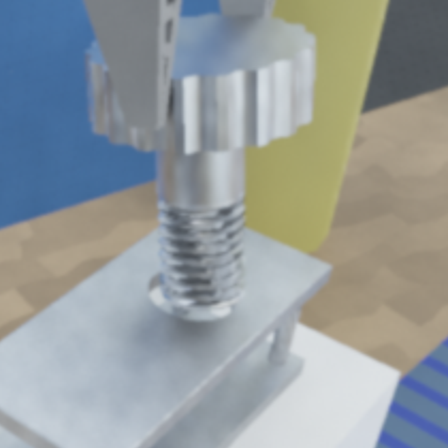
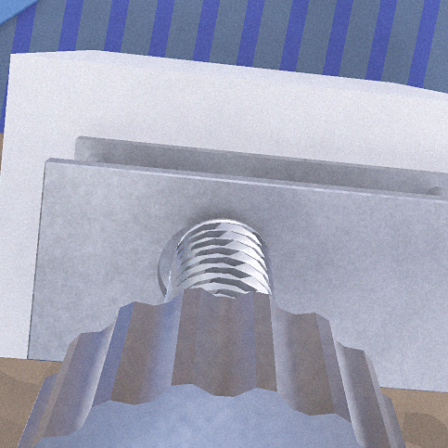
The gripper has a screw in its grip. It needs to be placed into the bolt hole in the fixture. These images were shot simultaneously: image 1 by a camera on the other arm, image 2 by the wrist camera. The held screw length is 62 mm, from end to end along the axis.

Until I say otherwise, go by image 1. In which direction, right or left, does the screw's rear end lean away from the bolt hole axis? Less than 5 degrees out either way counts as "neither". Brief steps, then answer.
Tip at (202, 292)
50 mm back along its center line: (198, 94)
If it were straight, that would be at (240, 107)
The difference has a component of 44.2 px left
At about 4.76 px/mm, that's 44.2 / 4.76 = 9.3 mm
Its rear end leans asin(9.3 / 50) = 11° that way, so its tip points right
=> Left
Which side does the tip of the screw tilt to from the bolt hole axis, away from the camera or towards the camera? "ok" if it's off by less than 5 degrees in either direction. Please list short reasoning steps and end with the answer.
If it were straight, the screw would be seen about 54° from end-on
It's seen about 61° from end-on
Its rear end leans 61 - 54 = 7° away from the camera, so its tip points towards the camera
=> Towards
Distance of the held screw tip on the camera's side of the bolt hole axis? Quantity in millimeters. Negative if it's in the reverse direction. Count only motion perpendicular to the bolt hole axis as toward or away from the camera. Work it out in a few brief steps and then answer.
Image 1: tip at (202, 292), bolt hole at (191, 293)
Image 2: tip at (222, 260), bolt hole at (208, 271)
Let g be the gap along the axis, d the offset away from image 1's camera, and s the offset to the right in image 1
s ≈ 2.6 mm
In image 1 it looks 0.7 mm out along the axis: 0.8 g + 0.59 d = 0.7
In image 2 it looks 2.7 mm across the axis (right is positive): -0.95 d - 0.3 s = 2.7
Solving: g = 3.6 mm, d = -3.7 mm
=> 3.7
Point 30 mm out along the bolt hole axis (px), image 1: (211, 190)
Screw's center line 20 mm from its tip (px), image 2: (219, 323)
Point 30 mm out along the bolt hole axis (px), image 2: (210, 338)
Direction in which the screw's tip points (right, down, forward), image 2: [0.00, -0.29, 0.96]
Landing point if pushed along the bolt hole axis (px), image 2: (221, 254)
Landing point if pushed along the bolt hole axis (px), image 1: (200, 304)
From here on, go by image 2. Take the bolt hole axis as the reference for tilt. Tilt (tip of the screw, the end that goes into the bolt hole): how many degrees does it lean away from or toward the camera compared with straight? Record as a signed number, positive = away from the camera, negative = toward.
-12°
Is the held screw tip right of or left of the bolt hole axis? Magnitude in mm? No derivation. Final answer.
2.9 mm right
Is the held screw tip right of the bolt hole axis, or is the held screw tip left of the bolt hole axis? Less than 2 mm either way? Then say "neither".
Right
